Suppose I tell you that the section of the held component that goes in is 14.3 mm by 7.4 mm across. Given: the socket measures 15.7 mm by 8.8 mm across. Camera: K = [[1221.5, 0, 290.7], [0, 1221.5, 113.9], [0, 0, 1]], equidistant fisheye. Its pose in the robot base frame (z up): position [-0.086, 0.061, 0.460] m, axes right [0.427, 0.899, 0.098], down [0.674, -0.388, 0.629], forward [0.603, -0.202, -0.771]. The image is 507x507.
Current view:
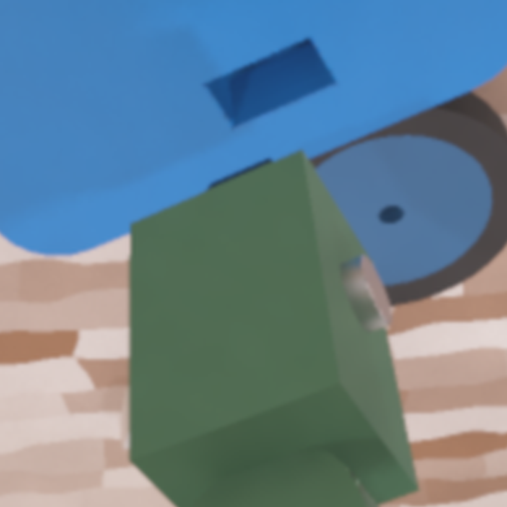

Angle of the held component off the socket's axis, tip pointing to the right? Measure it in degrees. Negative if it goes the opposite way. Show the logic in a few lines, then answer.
Tip at [247, 181]
30 mm back along its center line: [266, 361]
If it were straight, that would be at [267, 369]
The difference has a component of 0.4 px to the left
At about 9.41 px/mm, that's 0.4 / 9.41 = 0.0 mm
Its rear end leans asin(0.0 / 30) = 0° that way
Final answer: 0
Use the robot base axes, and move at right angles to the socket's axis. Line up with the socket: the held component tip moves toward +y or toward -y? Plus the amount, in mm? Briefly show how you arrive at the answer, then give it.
Move to the right ≈ 4.6 mm, along [0.36, 0.93, 0.00]
Move away from the viewer ≈ -0.3 mm, along [0.93, -0.36, 0.00]
y: 4.6 × 0.93 + -0.3 × -0.36 = 4.4 mm
Final answer: +y, 4.4 mm
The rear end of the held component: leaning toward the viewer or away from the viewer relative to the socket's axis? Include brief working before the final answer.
Tip at [247, 181]
30 mm back along its center line: [266, 361]
If it were straight, that would be at [267, 369]
The difference has a component of 8.2 px toward the viewer
At about 5.88 px/mm, that's 8.2 / 5.88 = 1.4 mm
Its rear end leans asin(1.4 / 30) = 3° that way, so its tip points away from the viewer
Final answer: toward
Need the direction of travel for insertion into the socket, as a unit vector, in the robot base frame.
[0.00, 0.00, -1.00]
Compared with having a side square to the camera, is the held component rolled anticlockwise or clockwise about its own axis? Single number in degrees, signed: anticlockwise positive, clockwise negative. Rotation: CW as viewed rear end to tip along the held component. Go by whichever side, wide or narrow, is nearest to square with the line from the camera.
22
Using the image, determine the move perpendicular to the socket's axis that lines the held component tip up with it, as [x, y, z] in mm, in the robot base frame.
[1.4, 4.4, 0.0]
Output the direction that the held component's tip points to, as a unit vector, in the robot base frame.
[0.04, -0.02, -1.00]
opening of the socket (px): [271, 84]
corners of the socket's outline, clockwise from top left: [204, 85], [310, 38], [337, 84], [234, 129]
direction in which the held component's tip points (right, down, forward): [-0.09, -0.59, 0.80]
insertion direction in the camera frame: [-0.10, -0.63, 0.77]
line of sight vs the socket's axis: 38°
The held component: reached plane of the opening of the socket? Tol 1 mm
no
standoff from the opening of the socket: 18.3 mm
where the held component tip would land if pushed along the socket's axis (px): [237, 90]
